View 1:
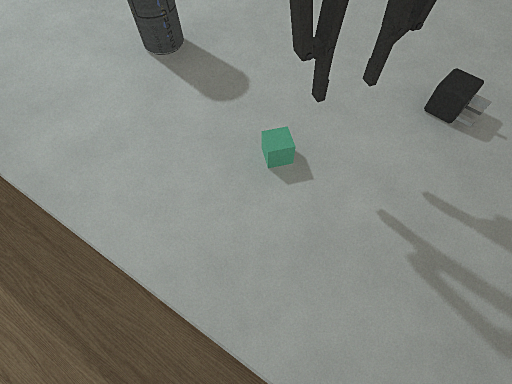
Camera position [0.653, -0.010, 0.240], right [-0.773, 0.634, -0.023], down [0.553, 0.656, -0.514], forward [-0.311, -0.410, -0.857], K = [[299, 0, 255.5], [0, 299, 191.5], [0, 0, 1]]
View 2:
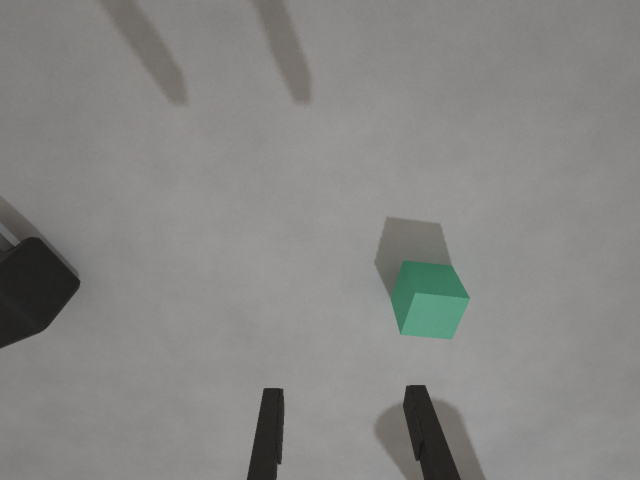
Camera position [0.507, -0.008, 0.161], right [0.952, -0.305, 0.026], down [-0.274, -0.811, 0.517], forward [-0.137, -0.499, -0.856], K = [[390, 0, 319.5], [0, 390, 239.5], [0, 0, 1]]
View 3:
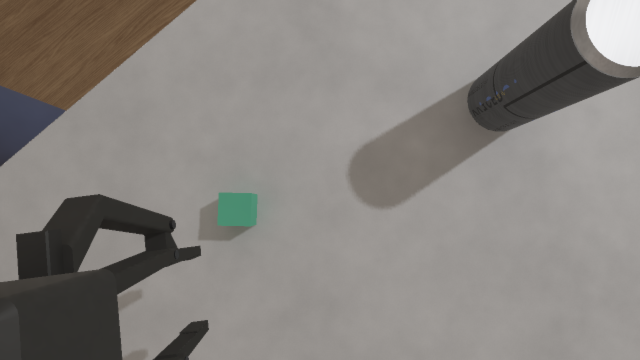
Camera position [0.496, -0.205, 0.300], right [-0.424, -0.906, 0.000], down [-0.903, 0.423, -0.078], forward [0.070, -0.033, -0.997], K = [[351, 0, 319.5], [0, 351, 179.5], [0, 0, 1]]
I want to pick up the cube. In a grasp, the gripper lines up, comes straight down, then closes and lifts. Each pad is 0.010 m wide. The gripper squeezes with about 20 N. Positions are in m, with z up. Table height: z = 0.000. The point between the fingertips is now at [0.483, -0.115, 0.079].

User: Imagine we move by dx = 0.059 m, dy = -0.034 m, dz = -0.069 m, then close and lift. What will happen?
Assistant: A finger hits the cube on the way in.

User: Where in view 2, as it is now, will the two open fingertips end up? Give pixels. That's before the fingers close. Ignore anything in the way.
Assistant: [426, 294] and [503, 293]

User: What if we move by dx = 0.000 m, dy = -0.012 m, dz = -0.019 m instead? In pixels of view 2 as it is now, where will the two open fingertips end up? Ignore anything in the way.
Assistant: [297, 374] and [399, 371]

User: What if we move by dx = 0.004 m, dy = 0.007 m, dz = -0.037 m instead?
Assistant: [291, 302] and [390, 301]

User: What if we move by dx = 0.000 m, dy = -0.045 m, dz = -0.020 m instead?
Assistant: [323, 421] and [414, 419]
